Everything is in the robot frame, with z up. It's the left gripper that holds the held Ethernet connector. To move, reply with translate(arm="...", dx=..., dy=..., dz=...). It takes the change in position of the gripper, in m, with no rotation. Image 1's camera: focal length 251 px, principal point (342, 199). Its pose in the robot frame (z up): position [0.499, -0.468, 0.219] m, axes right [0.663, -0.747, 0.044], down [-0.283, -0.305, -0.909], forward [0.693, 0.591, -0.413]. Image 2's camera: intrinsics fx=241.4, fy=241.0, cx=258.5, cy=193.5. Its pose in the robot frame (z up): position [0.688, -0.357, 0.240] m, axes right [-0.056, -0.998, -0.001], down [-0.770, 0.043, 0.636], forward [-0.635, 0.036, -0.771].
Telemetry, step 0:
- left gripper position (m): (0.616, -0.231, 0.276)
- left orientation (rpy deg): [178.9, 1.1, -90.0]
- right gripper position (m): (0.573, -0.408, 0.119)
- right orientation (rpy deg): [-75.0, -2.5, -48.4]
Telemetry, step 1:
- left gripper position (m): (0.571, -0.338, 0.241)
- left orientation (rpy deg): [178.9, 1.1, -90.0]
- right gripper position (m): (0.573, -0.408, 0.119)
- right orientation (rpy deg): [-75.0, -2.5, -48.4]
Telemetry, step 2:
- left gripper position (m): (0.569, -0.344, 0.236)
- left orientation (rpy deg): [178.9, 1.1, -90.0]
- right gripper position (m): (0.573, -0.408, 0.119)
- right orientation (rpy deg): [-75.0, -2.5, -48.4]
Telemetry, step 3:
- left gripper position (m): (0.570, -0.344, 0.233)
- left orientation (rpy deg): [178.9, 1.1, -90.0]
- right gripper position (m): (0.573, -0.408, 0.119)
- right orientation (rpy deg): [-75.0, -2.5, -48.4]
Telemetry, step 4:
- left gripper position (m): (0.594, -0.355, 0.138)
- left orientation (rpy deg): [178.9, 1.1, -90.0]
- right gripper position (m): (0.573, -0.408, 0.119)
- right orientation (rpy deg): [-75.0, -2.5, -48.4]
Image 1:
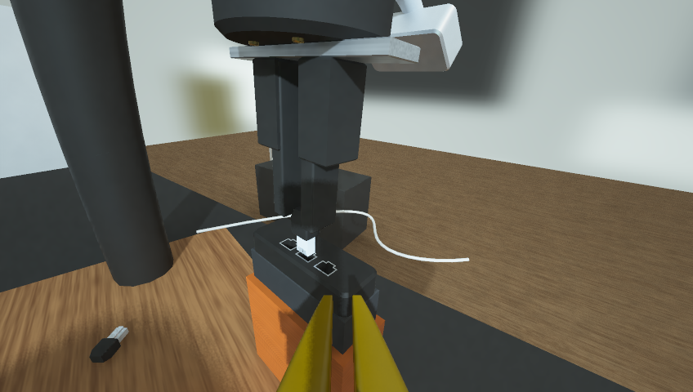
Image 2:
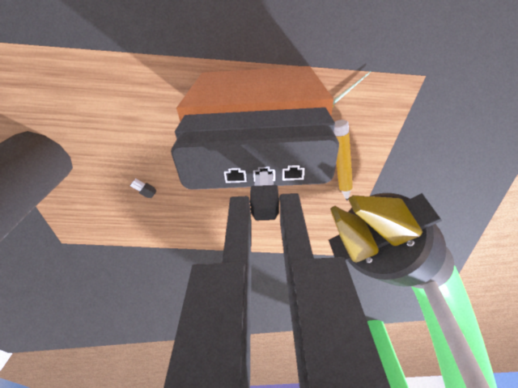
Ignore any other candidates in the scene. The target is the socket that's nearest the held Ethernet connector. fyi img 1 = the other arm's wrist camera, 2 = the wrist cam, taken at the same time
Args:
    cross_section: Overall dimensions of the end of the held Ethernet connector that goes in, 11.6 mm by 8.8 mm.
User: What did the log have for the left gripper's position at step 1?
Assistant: (0.571, -0.338, 0.241)

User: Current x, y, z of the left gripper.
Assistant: (0.594, -0.355, 0.138)

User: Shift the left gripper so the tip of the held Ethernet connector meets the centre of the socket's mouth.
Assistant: translate(arm="left", dx=0.000, dy=0.000, dz=-0.003)

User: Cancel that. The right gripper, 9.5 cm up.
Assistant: translate(arm="right", dx=0.000, dy=0.000, dz=0.095)
